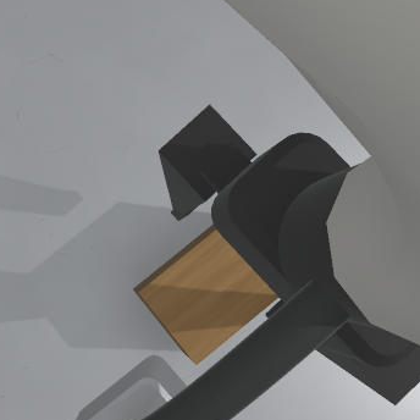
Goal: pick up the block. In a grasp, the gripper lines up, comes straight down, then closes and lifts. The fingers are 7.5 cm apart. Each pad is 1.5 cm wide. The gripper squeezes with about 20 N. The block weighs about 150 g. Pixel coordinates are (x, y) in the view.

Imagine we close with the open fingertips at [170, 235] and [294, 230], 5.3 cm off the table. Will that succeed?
No.
